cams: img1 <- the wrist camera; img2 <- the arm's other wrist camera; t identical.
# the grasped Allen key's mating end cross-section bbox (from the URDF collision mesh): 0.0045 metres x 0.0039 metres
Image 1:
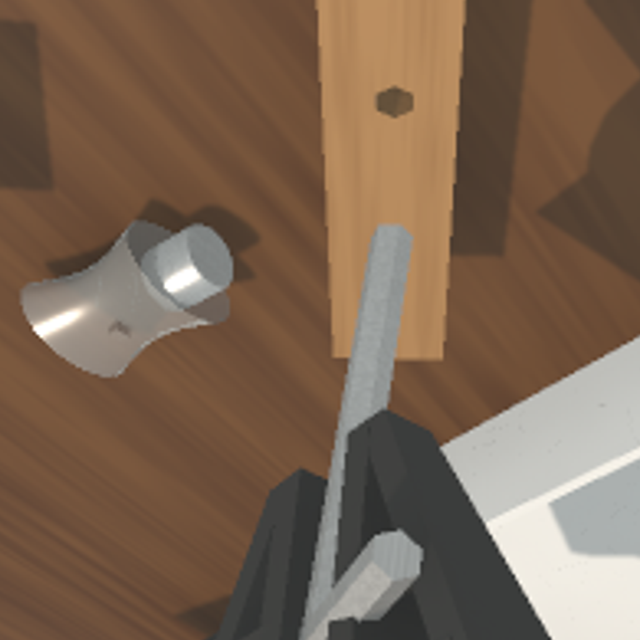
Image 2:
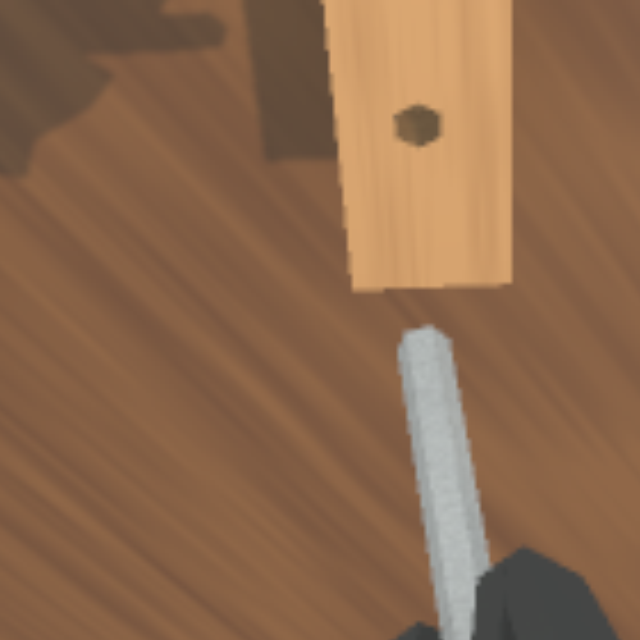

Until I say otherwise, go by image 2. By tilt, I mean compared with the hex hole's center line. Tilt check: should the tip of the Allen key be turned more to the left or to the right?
right
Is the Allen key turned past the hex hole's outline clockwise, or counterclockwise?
clockwise
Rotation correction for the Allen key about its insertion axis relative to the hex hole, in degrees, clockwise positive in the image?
-21
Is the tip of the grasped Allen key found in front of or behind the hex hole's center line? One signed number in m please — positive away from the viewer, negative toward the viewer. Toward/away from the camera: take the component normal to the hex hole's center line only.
0.004
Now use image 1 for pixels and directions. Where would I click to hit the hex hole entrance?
(394, 102)
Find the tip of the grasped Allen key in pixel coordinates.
(392, 235)
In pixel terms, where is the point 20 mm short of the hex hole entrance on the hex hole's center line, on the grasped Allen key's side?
(391, 230)
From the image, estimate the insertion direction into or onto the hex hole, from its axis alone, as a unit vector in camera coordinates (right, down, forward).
[0.04, -0.83, 0.55]
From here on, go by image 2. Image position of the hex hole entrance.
(418, 125)
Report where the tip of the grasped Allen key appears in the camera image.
(422, 343)
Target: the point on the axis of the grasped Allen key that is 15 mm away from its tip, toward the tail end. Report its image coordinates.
(445, 477)
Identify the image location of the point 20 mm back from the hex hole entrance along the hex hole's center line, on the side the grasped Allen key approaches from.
(421, 275)
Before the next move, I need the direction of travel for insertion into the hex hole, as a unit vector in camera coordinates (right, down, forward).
[-0.04, -0.79, 0.61]
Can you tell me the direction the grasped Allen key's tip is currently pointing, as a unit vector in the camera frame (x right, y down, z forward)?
[-0.14, -0.79, 0.59]
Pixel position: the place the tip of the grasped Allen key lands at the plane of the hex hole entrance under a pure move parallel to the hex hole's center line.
(418, 159)
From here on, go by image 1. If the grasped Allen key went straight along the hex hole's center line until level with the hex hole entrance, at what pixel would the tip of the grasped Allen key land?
(396, 77)
